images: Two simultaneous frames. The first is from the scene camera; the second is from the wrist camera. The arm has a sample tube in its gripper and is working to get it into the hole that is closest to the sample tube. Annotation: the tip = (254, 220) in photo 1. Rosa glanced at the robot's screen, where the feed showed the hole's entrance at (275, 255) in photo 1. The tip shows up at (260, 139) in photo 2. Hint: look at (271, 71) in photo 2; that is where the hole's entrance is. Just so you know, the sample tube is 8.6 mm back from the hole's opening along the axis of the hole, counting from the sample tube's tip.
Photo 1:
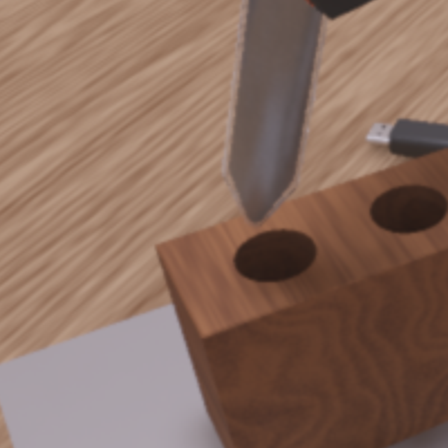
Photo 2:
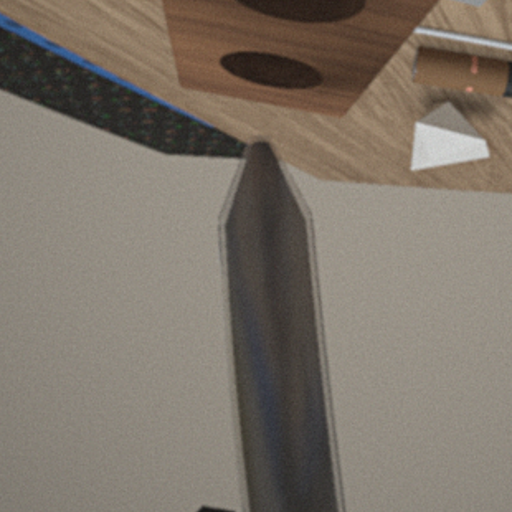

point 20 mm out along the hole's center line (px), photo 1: (253, 158)
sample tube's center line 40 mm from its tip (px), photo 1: (283, 21)
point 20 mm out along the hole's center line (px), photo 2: (243, 226)
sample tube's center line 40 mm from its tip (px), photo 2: (288, 462)
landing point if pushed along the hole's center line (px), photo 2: (271, 76)
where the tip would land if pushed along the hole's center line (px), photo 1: (263, 260)
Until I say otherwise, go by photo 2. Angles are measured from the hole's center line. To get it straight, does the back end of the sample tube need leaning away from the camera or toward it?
Away from the camera
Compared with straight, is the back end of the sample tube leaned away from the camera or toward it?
Toward the camera
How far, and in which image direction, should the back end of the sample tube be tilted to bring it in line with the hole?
12° to the left
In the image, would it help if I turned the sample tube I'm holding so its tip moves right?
Yes
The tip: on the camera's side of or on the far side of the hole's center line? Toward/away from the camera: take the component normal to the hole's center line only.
far side
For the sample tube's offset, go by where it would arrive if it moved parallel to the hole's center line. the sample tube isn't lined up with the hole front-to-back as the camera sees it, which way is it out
back, away from the camera
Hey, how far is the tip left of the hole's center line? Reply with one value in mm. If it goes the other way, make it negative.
-0.2
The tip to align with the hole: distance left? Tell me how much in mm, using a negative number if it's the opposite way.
0.2
